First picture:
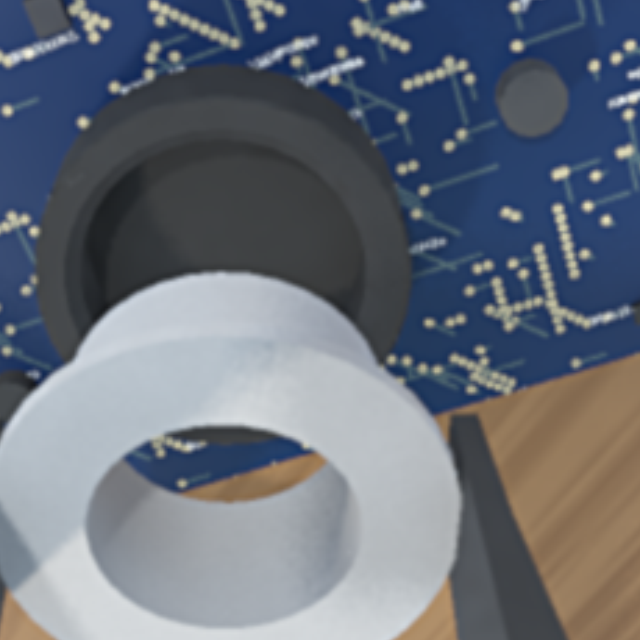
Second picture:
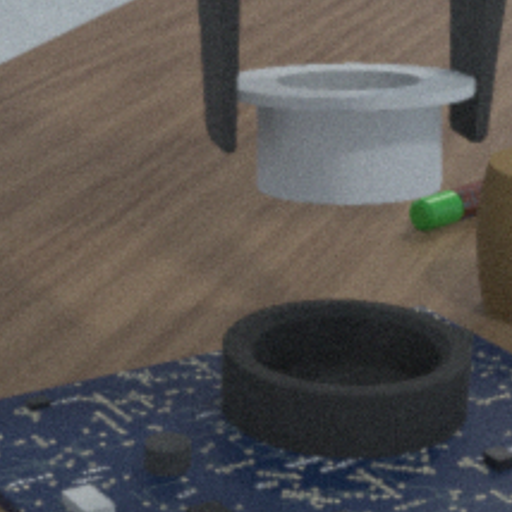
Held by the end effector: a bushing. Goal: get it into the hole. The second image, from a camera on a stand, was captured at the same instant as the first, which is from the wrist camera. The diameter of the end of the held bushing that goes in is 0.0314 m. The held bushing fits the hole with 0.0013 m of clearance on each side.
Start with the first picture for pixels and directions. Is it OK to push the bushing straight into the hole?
No. Tilt the bushing's rear end 7 degrees toward the viewer, pivoting on its leading end. Shift the bushing 1.0 mm to the left. Then slide it straight in.
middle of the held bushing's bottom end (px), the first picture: (225, 409)
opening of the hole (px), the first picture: (222, 285)
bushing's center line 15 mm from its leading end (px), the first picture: (224, 509)
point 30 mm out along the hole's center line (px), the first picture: (215, 413)
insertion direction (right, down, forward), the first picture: [0.00, -0.56, 0.83]
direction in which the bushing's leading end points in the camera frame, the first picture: [-0.01, -0.66, 0.75]
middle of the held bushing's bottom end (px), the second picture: (349, 186)
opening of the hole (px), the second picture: (347, 343)
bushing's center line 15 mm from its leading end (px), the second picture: (348, 99)
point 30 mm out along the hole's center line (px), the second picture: (354, 182)
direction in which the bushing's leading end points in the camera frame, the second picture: [0.01, 0.96, 0.28]
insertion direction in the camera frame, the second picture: [-0.04, 0.92, 0.40]
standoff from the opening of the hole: 29.5 mm
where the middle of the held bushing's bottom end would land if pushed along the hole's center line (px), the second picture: (341, 344)
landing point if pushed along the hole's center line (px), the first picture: (231, 283)
